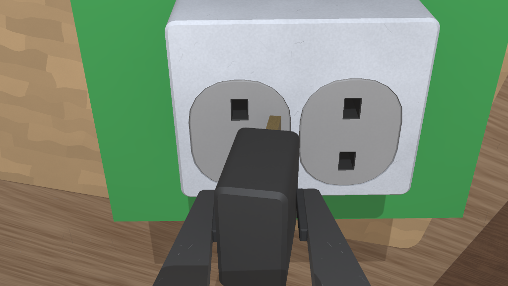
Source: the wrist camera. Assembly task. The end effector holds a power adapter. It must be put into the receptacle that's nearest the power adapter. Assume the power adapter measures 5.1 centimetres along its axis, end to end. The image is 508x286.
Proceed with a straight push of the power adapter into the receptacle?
Not yet. Tilt the power adapter's rear end 10° right, pivoting on its tip. Shift the power adapter 12 mm left and 4 mm closer to the camera. Then slide it straight in.
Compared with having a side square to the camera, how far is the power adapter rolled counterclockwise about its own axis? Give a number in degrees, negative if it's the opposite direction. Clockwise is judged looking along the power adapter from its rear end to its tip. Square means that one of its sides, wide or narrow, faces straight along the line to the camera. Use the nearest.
11
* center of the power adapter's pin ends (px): [275, 149]
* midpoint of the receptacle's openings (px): [240, 137]
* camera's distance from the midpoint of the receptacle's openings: 19.0 cm
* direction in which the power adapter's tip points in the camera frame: [0.17, -0.52, 0.83]
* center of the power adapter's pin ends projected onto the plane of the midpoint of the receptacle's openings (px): [275, 146]
